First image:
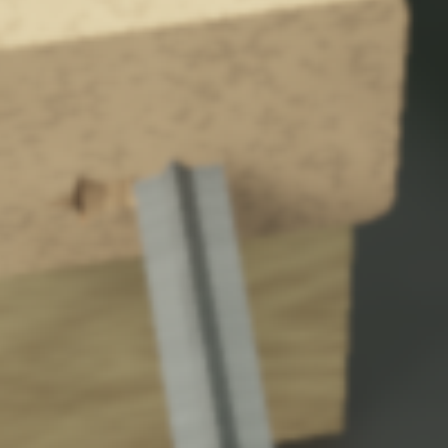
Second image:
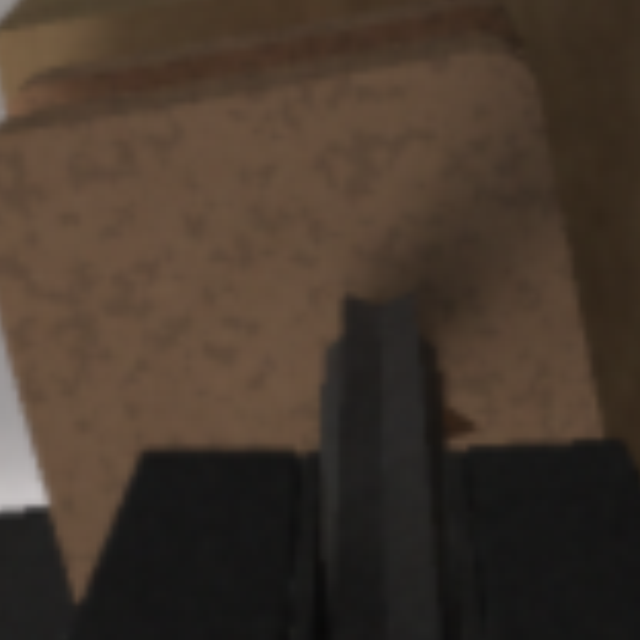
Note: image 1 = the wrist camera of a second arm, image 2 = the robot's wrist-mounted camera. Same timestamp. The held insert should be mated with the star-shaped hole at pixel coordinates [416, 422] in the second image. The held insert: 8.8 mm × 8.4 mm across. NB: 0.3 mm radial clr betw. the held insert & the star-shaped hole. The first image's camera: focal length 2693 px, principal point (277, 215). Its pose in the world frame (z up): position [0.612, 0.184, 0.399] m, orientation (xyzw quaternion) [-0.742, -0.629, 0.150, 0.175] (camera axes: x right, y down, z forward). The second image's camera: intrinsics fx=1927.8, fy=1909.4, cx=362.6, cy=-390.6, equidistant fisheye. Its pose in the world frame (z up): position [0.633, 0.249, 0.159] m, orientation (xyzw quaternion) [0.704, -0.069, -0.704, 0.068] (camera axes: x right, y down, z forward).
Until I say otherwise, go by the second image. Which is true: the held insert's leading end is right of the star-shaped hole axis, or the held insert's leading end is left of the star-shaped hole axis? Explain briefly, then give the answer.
Tip at (379, 335), star-shaped hole at (416, 422)
Gap along the axis ≈ 0.1 mm
Pushed straight in, it lands at (379, 334)
Its miss has a component of 32.5 px left
Scale that way ≈ 12.86 px/mm
Offset = 32.5 / 12.86 = 2.5 mm
=> Left
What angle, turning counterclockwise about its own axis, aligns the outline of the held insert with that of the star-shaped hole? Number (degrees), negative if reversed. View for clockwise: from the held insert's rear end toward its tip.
10
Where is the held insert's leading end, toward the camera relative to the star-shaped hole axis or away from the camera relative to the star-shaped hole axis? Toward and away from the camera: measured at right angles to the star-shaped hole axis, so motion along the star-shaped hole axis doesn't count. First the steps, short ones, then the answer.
The second image: tip at (379, 335), star-shaped hole at (416, 422)
The first image: tip at (180, 179), star-shaped hole at (97, 197)
Let g be the gap along the axis, d the offset away from the second image's camera, and s the offset to the right in the second image
s ≈ -2.5 mm
In the second image it looks -7.1 mm out along the axis: 0.41 g + 0.91 d + 0.02 s = -7.1
In the first image it looks -0.5 mm out along the axis: 0.89 g - 0.07 d + 0.45 s = -0.5
Solving: g = 0.1 mm, d = -7.8 mm
=> Toward
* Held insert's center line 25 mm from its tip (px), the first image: (219, 416)
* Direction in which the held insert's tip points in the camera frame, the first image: [-0.16, -0.88, 0.44]
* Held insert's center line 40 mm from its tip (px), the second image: (385, 578)
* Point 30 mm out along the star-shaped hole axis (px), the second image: (428, 604)
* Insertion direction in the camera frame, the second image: [0.00, 0.00, 1.00]
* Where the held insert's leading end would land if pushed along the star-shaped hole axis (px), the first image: (179, 178)
